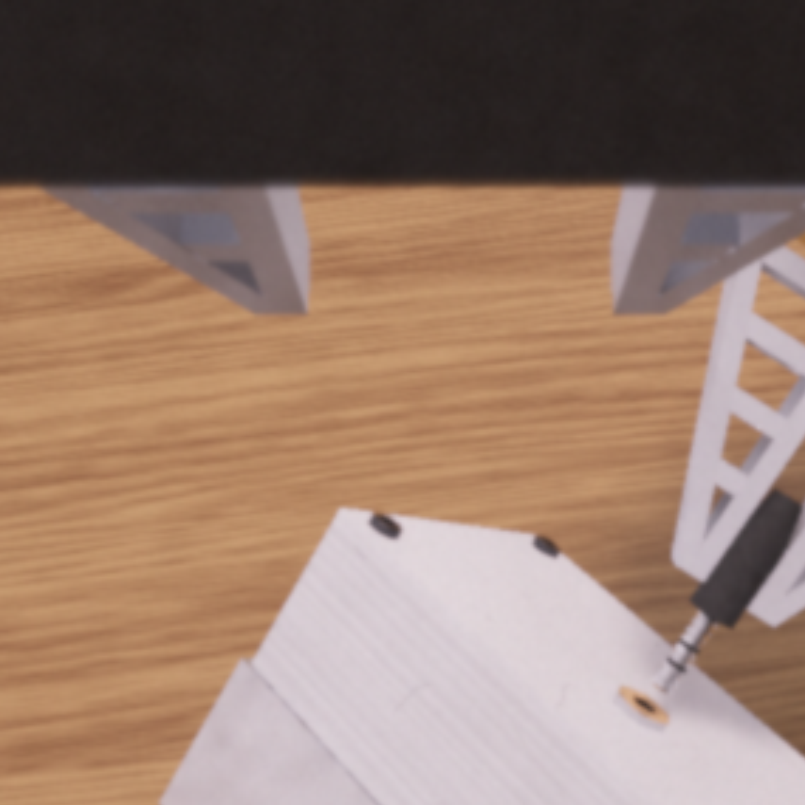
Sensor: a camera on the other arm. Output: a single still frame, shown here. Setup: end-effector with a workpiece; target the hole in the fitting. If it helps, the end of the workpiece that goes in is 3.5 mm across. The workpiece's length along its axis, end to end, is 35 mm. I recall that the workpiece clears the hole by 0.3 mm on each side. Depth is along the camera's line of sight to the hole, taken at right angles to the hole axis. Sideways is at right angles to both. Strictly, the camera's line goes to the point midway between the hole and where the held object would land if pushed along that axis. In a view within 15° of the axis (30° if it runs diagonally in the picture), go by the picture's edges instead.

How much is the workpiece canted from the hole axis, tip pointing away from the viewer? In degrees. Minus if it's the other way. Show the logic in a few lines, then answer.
If it were straight, the workpiece would be seen about 73° from end-on
It's seen about 80° from end-on
Its tail end leans 80 - 73 = 7° away from the viewer, so its tip points toward the viewer
Final answer: -7
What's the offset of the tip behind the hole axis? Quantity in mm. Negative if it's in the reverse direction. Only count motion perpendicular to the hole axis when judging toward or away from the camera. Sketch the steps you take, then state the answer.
Tip at [660, 689], hole at [644, 704]
Gap along the axis ≈ 2.8 mm
Pushed straight in, it lands at [650, 703]
Its miss has a component of 5.0 px away from the viewer
Scale that way ≈ 2.0 px/mm
Offset = 5.0 / 2.0 = 2.5 mm
Final answer: +2.5
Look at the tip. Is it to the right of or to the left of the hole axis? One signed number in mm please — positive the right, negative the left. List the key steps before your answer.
Tip at [660, 689], hole at [644, 704]
Gap along the axis ≈ 2.8 mm
Pushed straight in, it lands at [650, 703]
Its miss has a component of 4.8 px to the right
Scale that way ≈ 6.58 px/mm
Offset = 4.8 / 6.58 = 0.7 mm
Final answer: +0.7
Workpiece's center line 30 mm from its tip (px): [769, 527]
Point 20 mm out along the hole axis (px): [715, 599]
